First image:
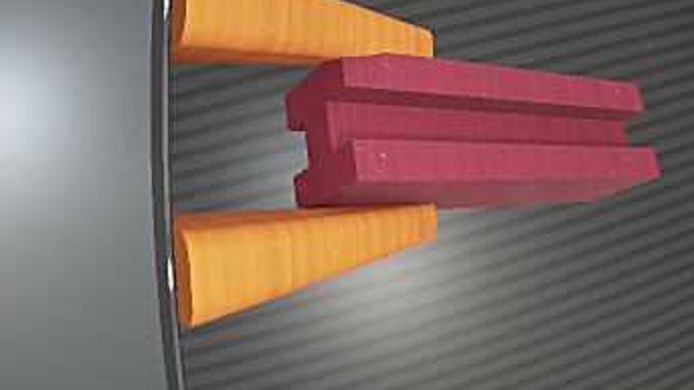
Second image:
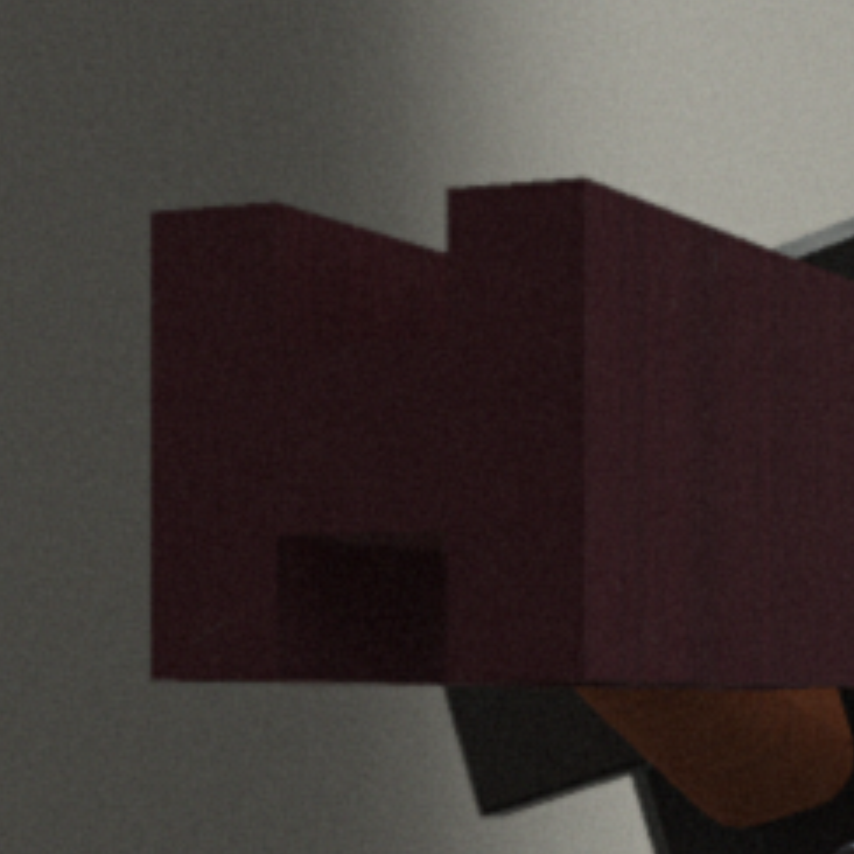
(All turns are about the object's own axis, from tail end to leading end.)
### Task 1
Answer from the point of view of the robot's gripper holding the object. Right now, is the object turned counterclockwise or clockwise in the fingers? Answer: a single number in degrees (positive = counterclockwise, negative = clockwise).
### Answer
18
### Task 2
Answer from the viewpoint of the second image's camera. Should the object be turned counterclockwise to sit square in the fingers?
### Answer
Yes
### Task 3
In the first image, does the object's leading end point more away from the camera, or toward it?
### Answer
Away
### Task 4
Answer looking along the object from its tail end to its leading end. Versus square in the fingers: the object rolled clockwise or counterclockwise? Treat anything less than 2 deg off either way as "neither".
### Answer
Counterclockwise
